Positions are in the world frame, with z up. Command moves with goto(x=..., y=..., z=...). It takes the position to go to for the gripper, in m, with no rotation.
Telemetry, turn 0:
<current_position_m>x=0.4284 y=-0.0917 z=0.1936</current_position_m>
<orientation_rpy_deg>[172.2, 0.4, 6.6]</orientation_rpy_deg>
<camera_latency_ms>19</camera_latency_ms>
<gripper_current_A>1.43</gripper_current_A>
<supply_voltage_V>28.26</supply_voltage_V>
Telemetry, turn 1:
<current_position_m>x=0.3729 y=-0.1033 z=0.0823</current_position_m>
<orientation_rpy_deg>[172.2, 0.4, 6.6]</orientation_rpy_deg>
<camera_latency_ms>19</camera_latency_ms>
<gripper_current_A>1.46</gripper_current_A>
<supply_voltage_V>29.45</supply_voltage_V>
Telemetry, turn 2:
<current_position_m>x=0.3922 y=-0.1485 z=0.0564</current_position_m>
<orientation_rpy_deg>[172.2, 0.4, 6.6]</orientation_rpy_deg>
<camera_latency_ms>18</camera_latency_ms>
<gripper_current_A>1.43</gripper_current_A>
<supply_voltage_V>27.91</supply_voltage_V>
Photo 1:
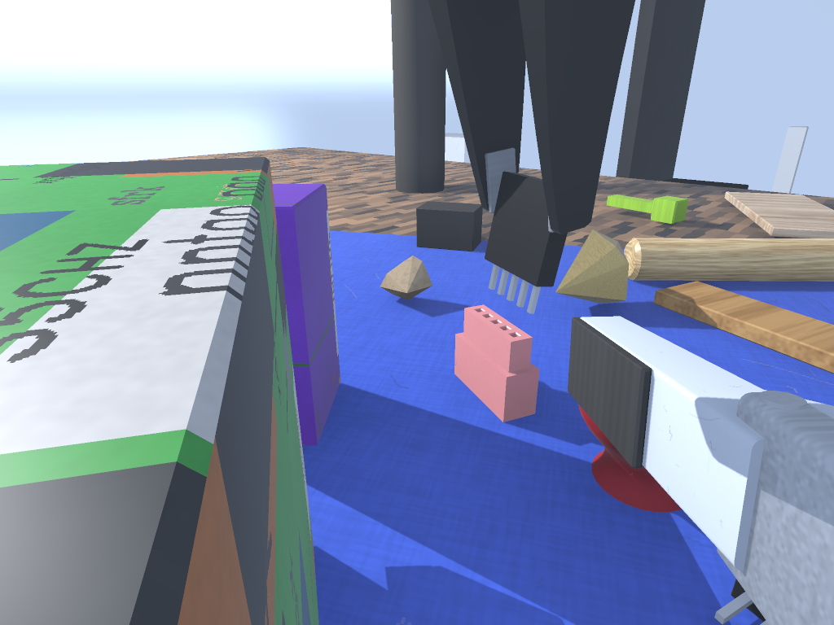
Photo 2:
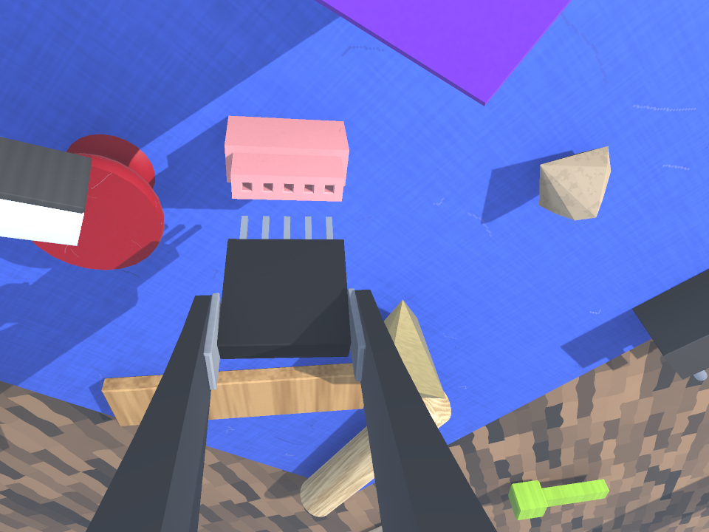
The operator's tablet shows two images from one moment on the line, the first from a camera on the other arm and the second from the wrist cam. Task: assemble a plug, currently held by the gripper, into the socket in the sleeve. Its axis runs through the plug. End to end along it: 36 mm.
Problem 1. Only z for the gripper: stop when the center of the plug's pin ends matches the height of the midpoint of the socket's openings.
goto(x=0.3922, y=-0.1485, z=0.0499)
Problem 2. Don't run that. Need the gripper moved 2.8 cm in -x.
goto(x=0.3642, y=-0.1485, z=0.0564)
